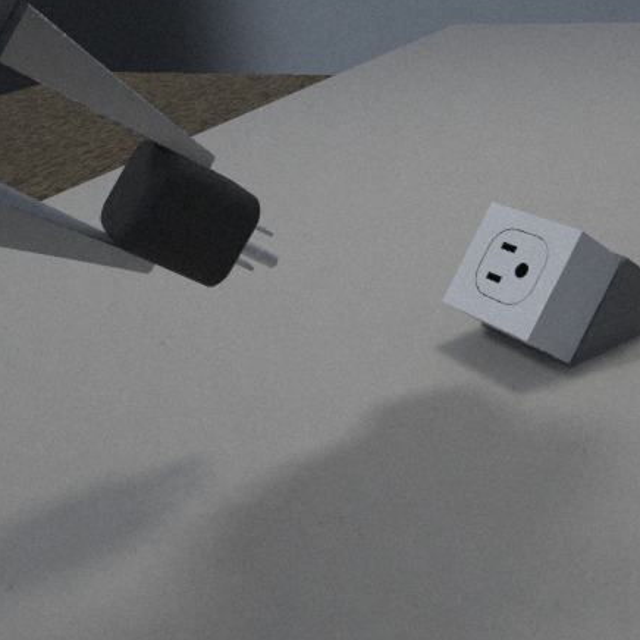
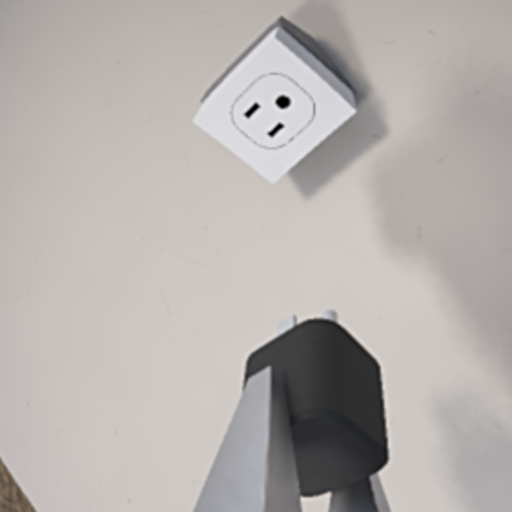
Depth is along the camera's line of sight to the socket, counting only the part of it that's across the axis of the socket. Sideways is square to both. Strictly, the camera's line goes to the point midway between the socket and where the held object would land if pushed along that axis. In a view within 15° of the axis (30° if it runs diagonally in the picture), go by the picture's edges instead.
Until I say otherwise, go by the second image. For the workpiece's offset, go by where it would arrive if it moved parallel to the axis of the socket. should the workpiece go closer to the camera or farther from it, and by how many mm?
closer to the camera, 33.4 mm
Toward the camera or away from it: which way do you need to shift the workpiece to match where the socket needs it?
Toward
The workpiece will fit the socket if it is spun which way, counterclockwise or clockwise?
counterclockwise
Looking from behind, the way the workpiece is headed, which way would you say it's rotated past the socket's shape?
Clockwise.
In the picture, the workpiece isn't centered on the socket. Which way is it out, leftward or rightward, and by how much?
Rightward, 19.7 mm
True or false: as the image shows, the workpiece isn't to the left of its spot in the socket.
True
